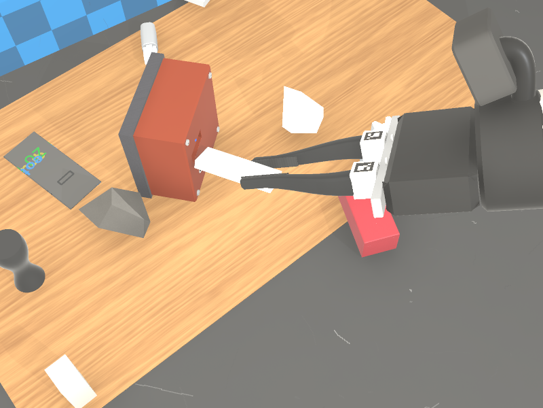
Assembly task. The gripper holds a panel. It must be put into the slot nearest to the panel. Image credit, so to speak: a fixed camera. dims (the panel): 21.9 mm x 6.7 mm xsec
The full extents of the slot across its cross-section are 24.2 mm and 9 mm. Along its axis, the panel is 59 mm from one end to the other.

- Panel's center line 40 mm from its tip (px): (251, 173)

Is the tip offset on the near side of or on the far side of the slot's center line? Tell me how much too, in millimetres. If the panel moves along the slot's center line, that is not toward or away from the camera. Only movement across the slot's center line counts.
Unclear from this view: somewhere between 6.0 mm to the near side and 7.0 mm to the far side. I'd look again from closer, or from another side.
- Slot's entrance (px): (196, 146)
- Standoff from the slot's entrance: 4.8 mm
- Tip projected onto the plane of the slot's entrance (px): (194, 156)

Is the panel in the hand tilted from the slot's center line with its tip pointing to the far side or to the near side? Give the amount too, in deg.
Far side, 4.7 degrees
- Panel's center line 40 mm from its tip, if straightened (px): (254, 165)
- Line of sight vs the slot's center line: 75.7 degrees

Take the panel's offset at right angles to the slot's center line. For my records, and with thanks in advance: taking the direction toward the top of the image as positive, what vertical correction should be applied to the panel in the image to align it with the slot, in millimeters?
+7.3 mm
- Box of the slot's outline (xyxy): [191, 129, 201, 163]

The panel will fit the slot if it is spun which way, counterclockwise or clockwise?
counterclockwise

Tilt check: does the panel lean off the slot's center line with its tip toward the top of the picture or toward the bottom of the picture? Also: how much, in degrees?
Up, 8.8 degrees

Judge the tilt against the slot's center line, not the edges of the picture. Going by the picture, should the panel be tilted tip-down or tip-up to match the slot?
tip-down
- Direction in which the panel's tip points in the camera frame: [-0.93, -0.31, 0.20]
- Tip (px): (201, 157)
